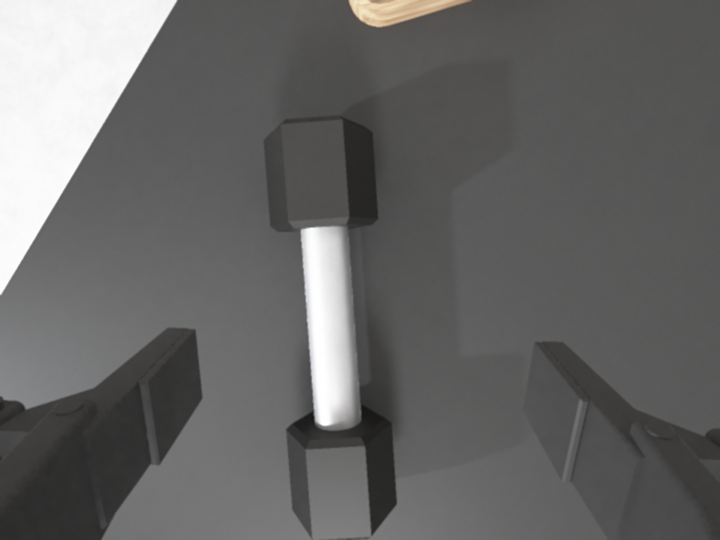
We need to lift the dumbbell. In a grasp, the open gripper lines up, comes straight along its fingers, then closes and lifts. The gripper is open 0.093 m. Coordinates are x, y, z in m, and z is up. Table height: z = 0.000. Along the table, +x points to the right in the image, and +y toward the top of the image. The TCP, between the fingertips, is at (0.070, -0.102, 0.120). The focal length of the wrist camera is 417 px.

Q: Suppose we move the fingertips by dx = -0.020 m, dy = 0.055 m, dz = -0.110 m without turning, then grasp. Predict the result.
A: It swings in the fingers, since they grip too far from its center of mass.
